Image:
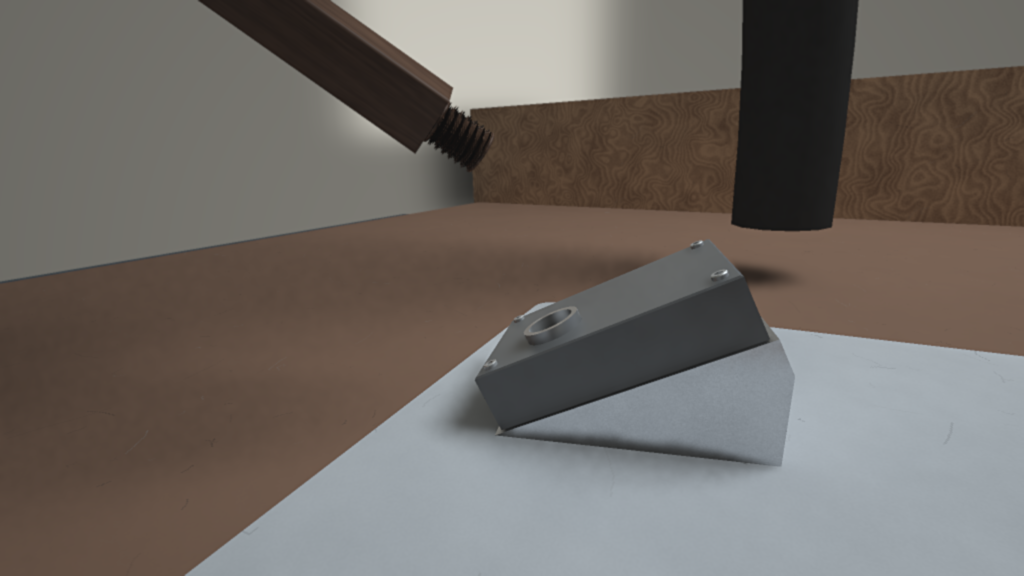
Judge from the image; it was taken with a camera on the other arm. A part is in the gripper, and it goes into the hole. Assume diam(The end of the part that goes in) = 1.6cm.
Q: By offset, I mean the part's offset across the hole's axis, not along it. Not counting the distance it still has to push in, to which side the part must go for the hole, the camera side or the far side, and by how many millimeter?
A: To the far side, 2.7 mm.

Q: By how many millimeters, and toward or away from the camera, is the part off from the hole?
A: 2.7 mm toward the camera.

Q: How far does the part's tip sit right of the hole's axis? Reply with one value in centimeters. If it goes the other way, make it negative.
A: 0.45

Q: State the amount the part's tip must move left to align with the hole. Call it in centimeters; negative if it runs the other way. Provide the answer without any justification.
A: 0.45

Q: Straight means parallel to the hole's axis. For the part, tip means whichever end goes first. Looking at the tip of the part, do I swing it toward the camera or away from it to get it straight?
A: Toward

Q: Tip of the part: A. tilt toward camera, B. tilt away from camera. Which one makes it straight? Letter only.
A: A

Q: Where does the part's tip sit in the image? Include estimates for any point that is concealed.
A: (481, 153)

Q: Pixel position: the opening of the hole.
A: (550, 320)

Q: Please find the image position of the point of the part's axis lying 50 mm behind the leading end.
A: (344, 56)

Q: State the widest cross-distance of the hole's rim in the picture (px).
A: 47 px

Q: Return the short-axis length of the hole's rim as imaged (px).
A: 12 px

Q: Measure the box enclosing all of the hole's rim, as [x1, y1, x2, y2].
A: [529, 309, 571, 332]

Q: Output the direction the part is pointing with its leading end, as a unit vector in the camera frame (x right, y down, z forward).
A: [0.80, 0.48, 0.36]

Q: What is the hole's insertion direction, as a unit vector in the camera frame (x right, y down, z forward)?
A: [0.45, 0.88, 0.15]

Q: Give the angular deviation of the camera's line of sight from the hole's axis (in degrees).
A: 75.8°

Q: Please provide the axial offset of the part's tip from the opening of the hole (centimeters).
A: 6.30 cm

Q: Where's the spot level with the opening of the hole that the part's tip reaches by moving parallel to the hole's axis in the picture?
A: (562, 316)
